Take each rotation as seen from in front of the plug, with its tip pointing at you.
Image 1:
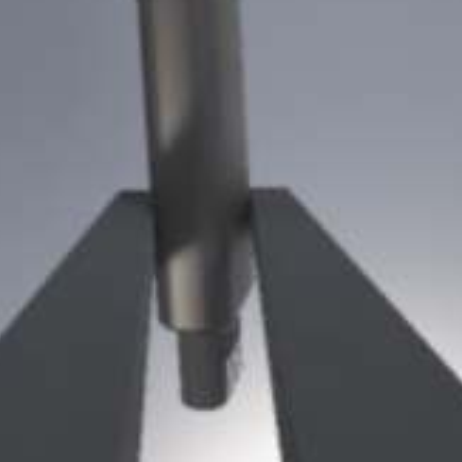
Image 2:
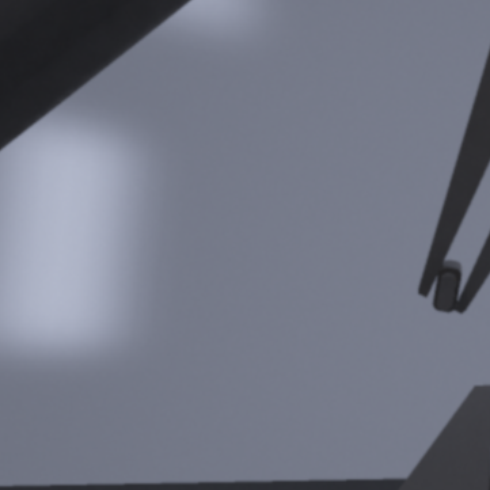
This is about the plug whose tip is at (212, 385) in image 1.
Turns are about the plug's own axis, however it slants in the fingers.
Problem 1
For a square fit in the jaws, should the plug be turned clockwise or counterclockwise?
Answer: clockwise
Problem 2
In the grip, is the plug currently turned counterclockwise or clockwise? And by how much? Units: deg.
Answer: 14° counterclockwise
